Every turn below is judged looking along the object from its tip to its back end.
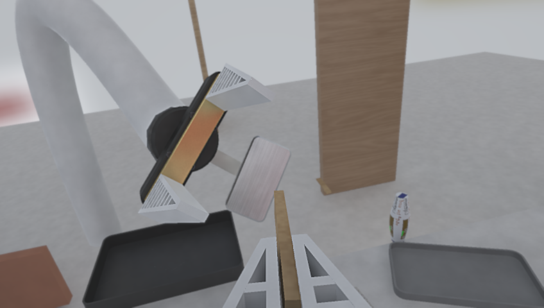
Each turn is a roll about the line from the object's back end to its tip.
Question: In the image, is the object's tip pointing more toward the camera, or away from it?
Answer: Away
